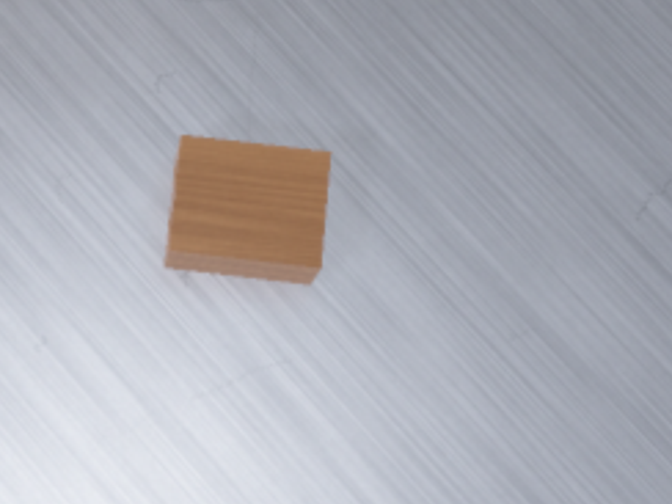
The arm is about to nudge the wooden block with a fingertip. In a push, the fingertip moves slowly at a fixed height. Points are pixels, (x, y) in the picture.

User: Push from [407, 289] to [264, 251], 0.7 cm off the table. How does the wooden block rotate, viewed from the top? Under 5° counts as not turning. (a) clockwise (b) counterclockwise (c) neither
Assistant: a
